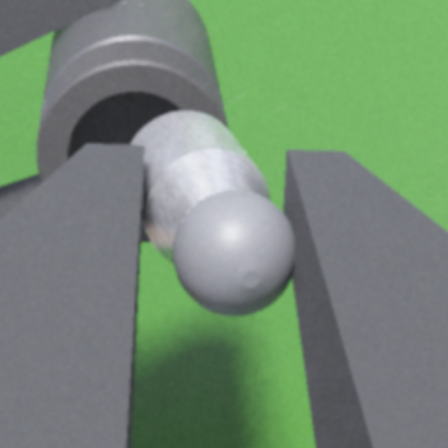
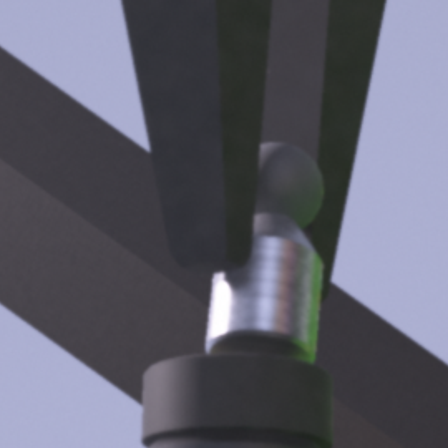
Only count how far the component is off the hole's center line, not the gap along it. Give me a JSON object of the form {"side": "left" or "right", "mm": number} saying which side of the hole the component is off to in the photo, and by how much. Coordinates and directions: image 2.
{"side": "right", "mm": 2.7}

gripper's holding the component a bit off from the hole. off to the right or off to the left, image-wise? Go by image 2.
to the right

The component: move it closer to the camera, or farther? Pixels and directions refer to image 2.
Closer

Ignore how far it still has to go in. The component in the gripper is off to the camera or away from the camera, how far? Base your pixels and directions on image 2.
Away from the camera, 4.7 mm.

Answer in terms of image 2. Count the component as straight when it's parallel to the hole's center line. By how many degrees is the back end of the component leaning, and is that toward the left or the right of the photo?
4.3°, toward the right.

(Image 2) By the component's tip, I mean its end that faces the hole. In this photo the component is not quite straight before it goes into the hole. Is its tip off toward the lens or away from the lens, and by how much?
Toward the lens, 9.4°
